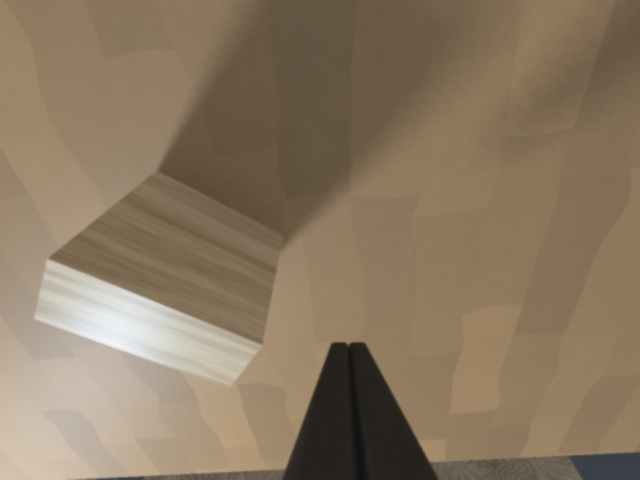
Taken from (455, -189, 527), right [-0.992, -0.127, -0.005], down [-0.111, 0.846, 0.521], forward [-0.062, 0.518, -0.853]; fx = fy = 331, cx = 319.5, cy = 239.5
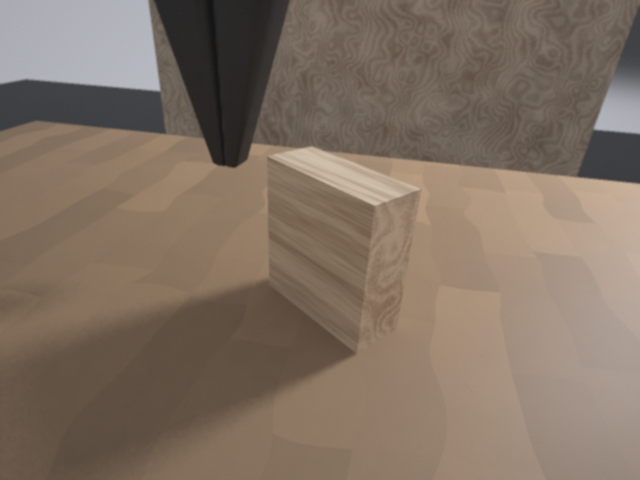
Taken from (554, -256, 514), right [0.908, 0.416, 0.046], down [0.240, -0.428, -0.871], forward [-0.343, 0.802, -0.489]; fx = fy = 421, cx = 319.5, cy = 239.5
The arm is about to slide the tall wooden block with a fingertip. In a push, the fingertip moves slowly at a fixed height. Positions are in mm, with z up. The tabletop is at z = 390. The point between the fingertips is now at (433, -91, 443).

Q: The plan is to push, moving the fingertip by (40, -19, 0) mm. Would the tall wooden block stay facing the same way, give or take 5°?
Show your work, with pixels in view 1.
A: The push goes from (347, 352) to (241, 302).
In view 1, it goes mostly left.
The center of mass is at (189, 267). Projected to the push's height, it's at (168, 301).
The push's line passes above the center of mass.
Pushing left, above the center of mass, turns it counterclockwise.
Answer: No.
